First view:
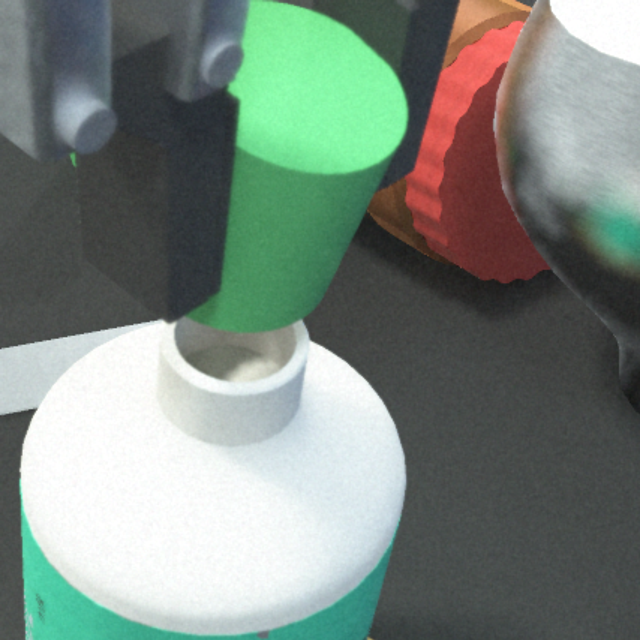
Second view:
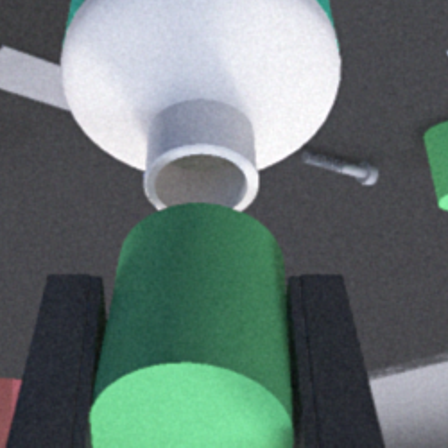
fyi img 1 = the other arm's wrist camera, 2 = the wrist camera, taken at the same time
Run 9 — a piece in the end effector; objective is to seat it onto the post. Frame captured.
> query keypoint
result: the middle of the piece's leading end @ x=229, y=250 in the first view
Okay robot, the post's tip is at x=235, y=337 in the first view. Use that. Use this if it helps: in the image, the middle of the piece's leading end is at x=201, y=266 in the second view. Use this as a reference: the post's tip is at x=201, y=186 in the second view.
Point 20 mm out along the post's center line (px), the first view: x=249, y=226
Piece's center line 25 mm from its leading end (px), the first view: x=285, y=112
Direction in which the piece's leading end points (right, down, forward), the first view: [-0.44, 0.56, 0.70]
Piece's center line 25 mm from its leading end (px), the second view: x=192, y=404
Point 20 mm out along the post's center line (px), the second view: x=201, y=290
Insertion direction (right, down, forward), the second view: [0.00, -0.62, 0.79]
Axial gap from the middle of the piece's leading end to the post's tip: 13.9 mm
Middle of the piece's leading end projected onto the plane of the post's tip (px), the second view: x=201, y=196
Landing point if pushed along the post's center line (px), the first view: x=221, y=325
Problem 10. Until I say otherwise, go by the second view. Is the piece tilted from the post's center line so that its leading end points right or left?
Right
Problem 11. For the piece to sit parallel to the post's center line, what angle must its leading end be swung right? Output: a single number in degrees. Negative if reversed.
-3
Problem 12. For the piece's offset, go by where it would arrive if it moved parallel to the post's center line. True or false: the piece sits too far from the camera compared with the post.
True
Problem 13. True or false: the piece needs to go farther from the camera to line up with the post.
False
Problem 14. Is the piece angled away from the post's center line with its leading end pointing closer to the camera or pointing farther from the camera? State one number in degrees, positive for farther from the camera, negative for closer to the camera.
11
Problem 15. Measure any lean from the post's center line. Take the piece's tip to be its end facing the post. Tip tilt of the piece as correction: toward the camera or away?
As correction, the tip should be tilted 11° toward the camera.
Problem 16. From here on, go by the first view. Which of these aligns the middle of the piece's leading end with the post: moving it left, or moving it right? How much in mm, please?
Right, 2.0 mm
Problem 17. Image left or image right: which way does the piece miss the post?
Image left
